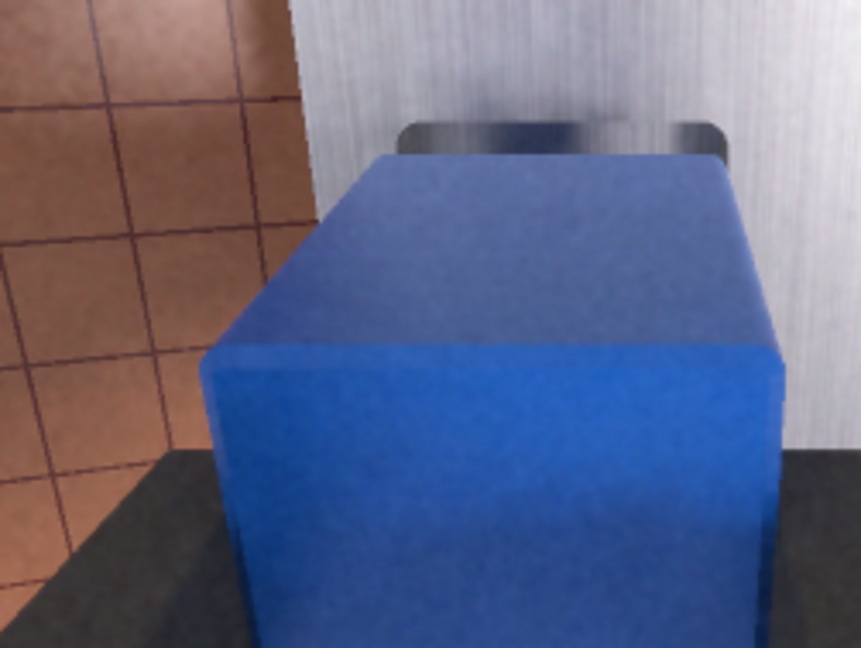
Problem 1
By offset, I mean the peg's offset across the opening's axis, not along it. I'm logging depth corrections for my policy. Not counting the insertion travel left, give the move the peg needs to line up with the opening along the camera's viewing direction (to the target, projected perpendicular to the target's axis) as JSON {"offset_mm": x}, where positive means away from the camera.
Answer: {"offset_mm": 2.0}
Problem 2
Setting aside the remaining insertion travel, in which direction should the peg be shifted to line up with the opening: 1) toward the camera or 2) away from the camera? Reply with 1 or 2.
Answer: 2
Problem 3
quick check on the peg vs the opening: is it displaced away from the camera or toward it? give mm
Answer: toward the camera, 2.0 mm
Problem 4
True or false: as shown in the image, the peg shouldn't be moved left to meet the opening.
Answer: True
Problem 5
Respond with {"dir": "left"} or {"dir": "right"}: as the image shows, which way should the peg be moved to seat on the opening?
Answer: {"dir": "right"}
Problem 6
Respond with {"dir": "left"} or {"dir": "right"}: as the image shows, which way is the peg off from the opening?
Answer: {"dir": "left"}
